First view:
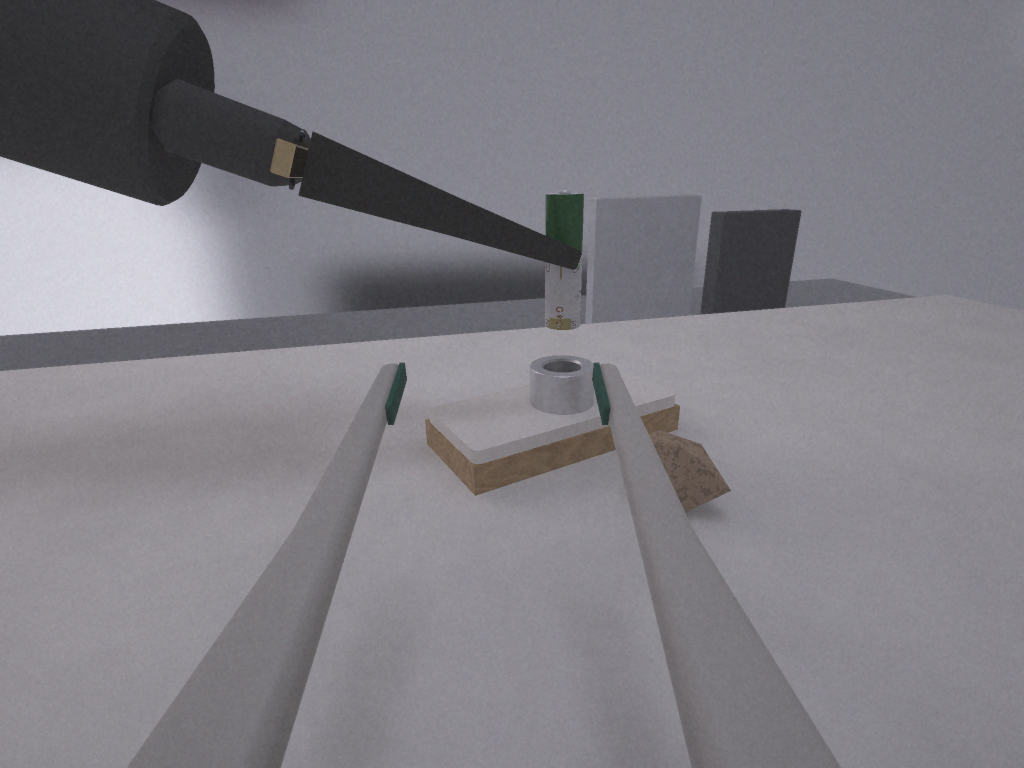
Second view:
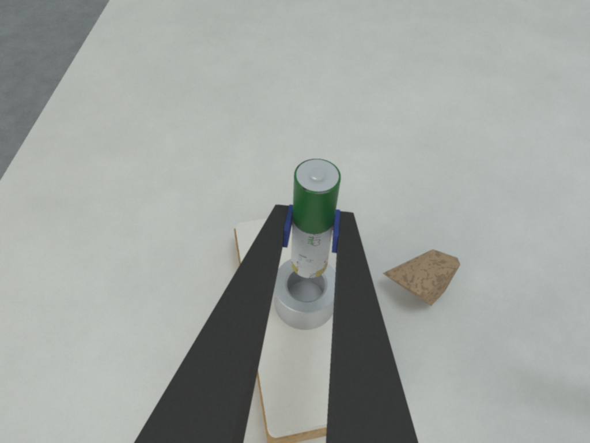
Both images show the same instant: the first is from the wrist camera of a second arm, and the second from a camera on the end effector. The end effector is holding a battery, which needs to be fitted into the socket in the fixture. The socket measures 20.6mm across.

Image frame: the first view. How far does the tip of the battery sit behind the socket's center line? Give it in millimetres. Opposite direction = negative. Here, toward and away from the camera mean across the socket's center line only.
-1

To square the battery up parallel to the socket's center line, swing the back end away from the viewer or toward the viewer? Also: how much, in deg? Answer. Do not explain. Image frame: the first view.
0°

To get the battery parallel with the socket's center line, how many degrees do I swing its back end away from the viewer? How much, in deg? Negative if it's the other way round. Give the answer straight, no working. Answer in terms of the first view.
0

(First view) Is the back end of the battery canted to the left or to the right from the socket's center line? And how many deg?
0°

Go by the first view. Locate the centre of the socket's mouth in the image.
[562, 365]

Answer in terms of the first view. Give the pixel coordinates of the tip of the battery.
[562, 325]

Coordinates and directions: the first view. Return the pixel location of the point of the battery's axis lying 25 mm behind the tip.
[563, 277]

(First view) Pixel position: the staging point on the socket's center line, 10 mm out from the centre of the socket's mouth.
[562, 347]

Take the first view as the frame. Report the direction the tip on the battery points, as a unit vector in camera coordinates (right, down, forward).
[0.02, 0.93, 0.37]

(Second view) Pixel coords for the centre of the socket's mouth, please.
[306, 283]

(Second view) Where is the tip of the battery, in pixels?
[309, 262]

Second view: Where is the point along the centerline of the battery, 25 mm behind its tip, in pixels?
[311, 233]

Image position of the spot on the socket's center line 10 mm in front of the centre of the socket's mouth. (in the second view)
[306, 273]

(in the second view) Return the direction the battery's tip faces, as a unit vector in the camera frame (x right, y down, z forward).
[-0.03, 0.59, 0.81]

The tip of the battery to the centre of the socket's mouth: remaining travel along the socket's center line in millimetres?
22 mm

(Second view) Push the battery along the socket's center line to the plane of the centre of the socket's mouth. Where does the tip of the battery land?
[307, 284]

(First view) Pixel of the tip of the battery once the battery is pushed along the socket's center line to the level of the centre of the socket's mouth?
[561, 365]
